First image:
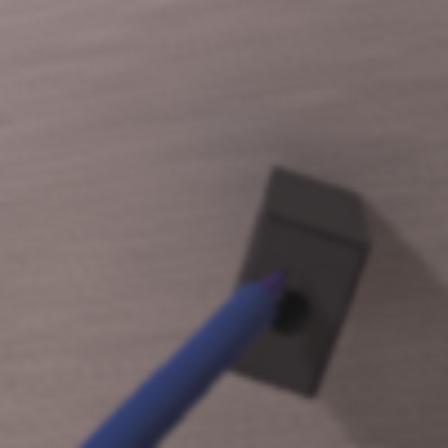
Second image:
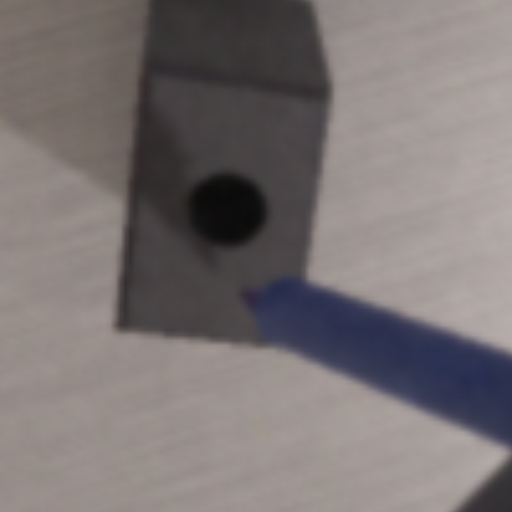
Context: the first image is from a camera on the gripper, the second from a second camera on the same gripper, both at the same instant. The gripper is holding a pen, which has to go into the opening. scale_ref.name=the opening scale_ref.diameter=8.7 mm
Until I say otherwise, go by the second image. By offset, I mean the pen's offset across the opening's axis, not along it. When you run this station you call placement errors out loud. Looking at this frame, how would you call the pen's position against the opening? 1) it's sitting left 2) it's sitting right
2

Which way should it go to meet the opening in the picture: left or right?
Left

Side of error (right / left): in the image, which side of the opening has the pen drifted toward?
Right

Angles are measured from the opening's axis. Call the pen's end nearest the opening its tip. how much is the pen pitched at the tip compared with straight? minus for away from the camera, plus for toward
-12°

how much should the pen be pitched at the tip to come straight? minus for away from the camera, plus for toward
+12°

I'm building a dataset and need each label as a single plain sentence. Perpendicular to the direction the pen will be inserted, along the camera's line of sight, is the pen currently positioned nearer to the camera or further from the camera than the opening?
It is positioned further from the camera.

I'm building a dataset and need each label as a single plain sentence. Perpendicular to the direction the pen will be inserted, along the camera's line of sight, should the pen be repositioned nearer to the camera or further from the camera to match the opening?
It should be repositioned nearer to the camera.

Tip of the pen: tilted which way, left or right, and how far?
18° to the left

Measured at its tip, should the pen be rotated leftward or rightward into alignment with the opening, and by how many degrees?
Rightward, 18°

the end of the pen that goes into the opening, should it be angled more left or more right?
right
